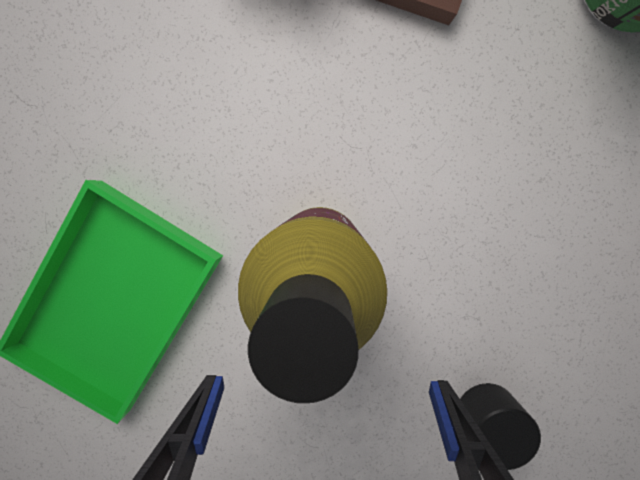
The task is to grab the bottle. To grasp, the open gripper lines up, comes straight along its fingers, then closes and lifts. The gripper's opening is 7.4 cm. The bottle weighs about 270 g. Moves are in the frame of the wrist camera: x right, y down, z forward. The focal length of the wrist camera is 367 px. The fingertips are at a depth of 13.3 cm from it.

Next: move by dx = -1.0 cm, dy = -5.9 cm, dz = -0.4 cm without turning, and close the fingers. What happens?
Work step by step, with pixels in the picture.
Open fingertips: [194, 217] and [405, 220]
Their height above the table: 13.4 cm
Way in: clear.
The fingers overlap it by 4.4 cm from their tips.
They only catch its edge, so the first finger pushes it aside.
Answer: A finger catches its edge, and pushes it aside.

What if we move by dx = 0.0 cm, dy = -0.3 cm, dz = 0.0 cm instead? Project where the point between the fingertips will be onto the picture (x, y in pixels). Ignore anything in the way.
[326, 375]

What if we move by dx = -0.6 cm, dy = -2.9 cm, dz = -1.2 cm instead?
[308, 310]

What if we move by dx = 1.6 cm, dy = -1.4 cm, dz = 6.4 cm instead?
[353, 310]

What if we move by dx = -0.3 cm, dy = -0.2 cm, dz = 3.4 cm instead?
[318, 350]
